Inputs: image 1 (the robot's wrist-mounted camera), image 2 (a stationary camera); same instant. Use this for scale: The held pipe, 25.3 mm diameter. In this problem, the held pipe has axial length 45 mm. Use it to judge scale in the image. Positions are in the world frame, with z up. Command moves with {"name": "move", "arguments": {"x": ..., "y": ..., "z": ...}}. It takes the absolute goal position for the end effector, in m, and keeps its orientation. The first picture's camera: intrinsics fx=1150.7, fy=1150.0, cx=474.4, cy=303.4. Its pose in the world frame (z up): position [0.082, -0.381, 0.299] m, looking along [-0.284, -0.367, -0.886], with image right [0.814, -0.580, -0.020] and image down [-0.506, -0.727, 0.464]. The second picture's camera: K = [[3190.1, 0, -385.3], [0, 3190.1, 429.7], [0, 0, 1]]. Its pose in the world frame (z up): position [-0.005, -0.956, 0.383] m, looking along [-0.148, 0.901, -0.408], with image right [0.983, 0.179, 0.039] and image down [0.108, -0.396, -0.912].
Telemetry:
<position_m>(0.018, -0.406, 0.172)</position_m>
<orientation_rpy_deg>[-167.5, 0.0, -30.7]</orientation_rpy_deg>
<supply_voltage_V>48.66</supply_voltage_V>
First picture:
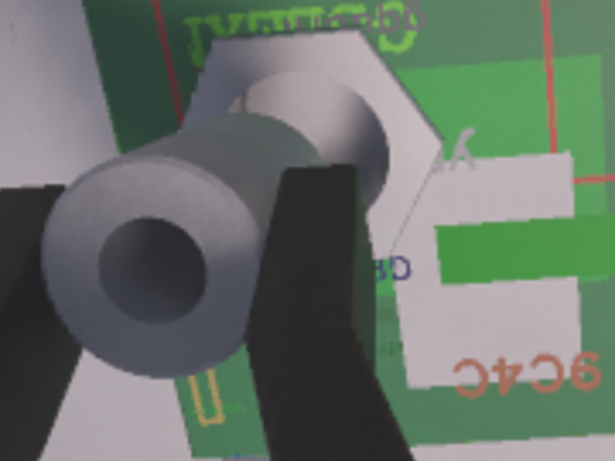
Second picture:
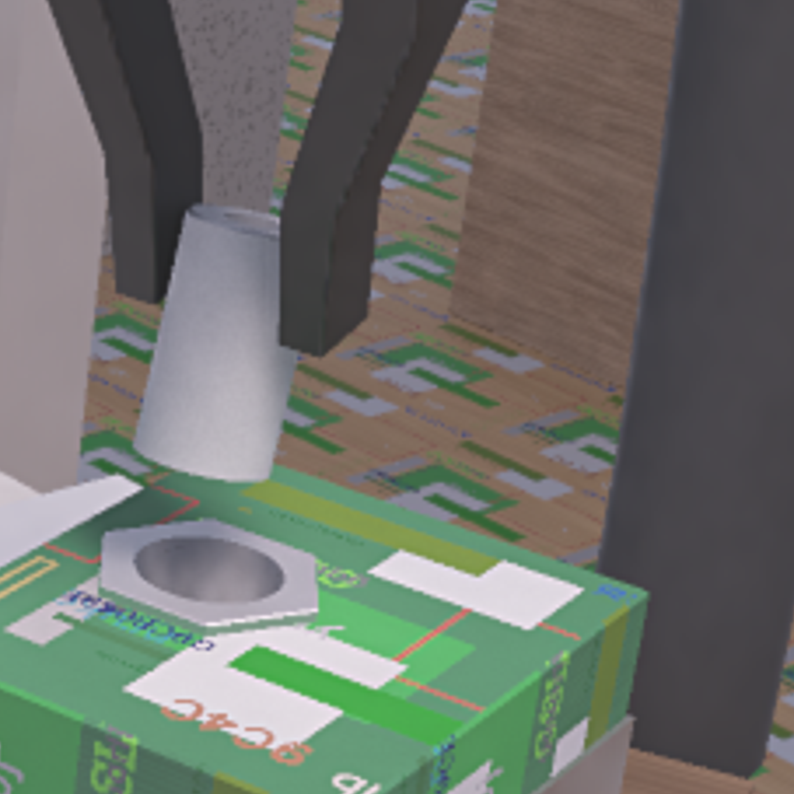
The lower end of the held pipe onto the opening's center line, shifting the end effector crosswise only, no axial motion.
{"name": "move", "arguments": {"x": 0.022, "y": -0.410, "z": 0.172}}
